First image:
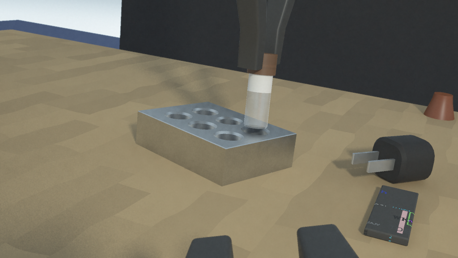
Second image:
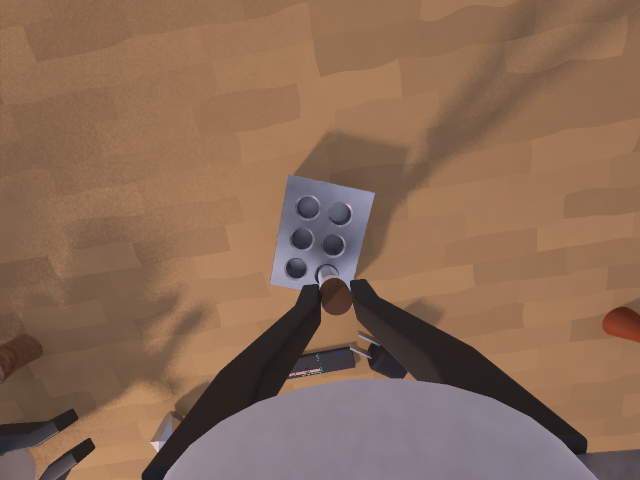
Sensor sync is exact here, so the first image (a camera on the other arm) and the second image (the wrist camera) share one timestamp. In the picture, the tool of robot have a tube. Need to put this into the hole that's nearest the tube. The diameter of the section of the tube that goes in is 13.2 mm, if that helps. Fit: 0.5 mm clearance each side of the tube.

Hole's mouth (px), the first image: (255, 130)
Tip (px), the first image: (255, 126)
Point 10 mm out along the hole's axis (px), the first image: (257, 113)
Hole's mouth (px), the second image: (326, 275)
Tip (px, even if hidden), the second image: (327, 275)
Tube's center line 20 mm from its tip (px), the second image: (331, 285)
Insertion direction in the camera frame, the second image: [0.01, -0.22, 0.98]
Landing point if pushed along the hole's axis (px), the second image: (327, 274)
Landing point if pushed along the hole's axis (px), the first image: (255, 130)
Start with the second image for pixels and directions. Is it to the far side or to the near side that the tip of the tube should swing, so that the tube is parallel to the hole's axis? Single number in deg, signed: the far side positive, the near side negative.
-4
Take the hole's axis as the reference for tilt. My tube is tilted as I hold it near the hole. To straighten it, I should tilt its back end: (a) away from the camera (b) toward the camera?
a
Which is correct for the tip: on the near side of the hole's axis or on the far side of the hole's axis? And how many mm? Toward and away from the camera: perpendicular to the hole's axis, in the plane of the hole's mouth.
0.7 mm to the near side
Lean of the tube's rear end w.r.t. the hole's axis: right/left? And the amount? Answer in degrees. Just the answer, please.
5° right
